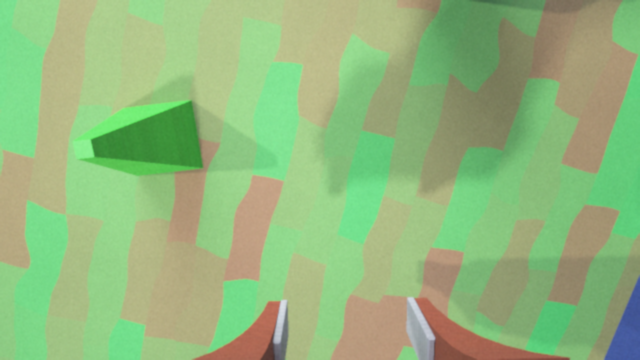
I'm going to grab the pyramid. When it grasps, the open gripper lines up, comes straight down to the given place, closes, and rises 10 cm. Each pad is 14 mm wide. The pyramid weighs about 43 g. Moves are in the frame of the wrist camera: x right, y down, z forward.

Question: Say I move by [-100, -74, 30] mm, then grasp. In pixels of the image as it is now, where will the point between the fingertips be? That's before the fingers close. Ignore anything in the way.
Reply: [127, 130]

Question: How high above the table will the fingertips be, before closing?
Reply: 45 mm

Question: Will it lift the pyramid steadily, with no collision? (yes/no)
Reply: yes

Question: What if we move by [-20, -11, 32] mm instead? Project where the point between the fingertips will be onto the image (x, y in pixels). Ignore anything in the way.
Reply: [299, 266]

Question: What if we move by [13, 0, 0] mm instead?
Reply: [380, 315]

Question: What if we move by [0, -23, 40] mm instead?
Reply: [341, 237]
